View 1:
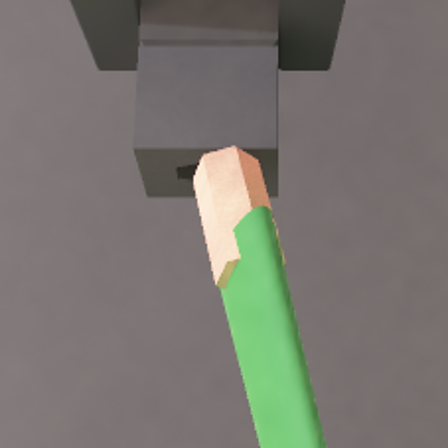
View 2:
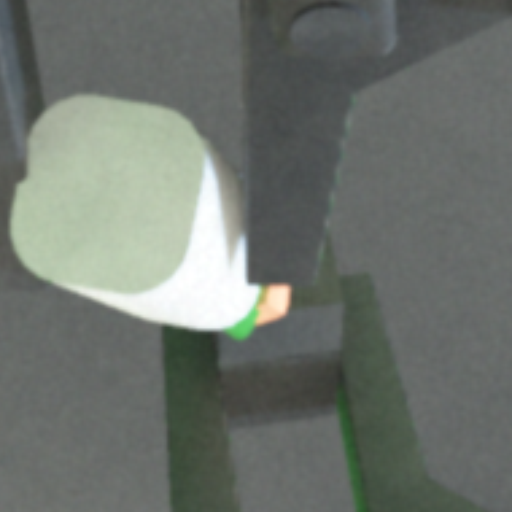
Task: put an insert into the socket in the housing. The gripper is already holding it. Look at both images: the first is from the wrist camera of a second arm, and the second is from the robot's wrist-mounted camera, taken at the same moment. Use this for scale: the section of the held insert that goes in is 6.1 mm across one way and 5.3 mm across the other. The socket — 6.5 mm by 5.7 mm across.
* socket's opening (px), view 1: (209, 174)
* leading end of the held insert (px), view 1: (225, 167)
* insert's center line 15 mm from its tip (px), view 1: (258, 303)
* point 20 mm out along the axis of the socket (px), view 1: (203, 391)
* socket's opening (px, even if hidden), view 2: (270, 253)
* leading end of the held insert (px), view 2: (262, 295)
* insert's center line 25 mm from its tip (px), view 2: (218, 266)
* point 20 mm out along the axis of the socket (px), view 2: (271, 145)
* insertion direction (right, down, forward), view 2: [-0.02, 0.55, 0.84]
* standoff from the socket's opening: 1.3 mm
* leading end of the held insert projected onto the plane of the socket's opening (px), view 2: (262, 301)
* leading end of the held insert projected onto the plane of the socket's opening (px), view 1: (225, 154)
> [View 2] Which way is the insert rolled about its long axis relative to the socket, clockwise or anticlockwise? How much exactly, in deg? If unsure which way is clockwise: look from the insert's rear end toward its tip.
22° clockwise
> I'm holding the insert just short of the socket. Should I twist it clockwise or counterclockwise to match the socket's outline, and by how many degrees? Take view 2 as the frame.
Counterclockwise, 22 degrees.
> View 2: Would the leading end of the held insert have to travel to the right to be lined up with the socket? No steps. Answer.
yes
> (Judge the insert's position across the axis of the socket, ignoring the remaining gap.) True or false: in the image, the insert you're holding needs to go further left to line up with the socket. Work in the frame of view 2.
False
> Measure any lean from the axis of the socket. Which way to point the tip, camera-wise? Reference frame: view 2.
Toward the camera.
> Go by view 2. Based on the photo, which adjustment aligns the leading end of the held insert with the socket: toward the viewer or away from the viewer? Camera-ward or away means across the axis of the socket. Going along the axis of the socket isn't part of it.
away
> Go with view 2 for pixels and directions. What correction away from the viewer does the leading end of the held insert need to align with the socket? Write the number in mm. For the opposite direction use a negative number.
5.7
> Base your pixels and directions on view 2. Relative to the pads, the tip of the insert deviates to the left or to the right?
right
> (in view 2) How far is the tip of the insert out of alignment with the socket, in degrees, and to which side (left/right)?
9 degrees, right
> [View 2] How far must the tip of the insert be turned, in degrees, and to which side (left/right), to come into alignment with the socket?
9 degrees, left
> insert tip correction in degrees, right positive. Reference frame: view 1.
11
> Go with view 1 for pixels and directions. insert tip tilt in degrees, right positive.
-11
